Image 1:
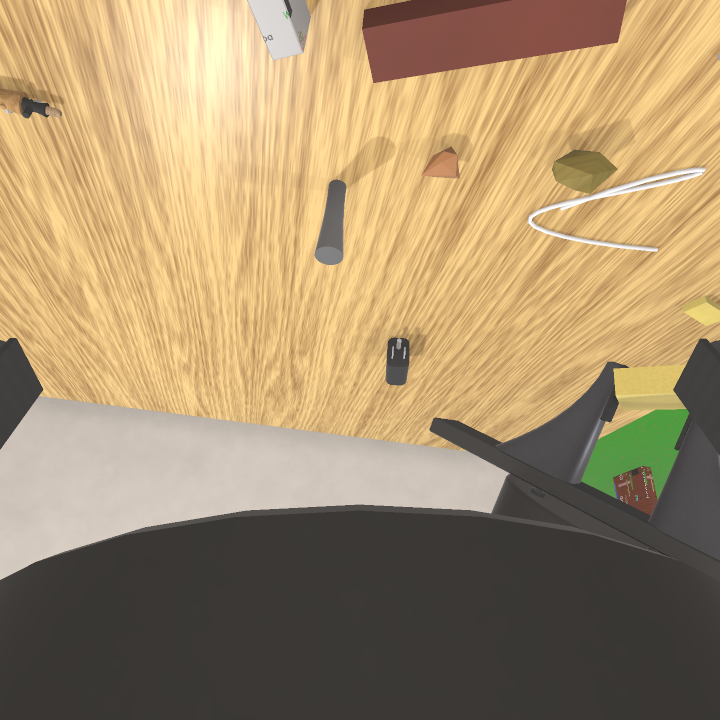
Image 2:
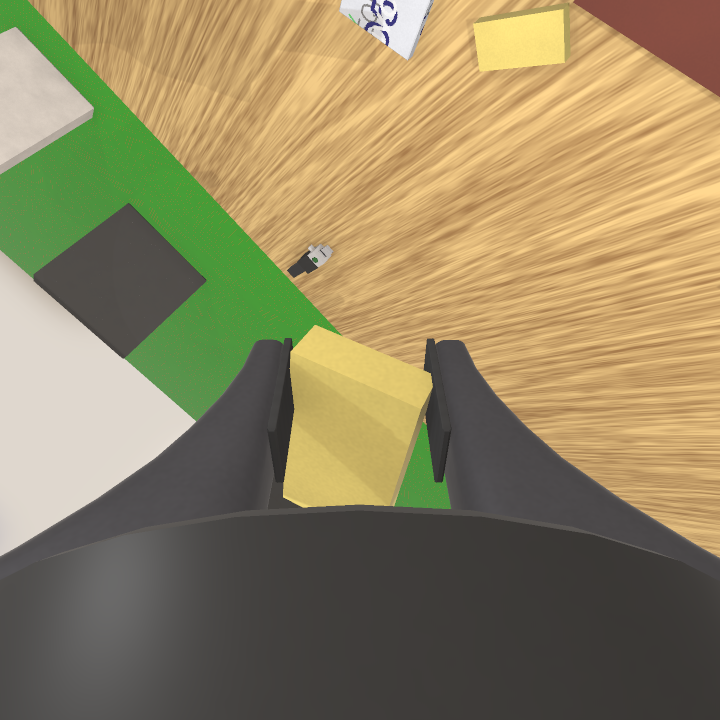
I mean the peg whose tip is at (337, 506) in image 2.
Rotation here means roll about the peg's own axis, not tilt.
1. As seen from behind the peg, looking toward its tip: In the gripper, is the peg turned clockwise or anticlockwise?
clockwise
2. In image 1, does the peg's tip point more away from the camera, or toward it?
toward
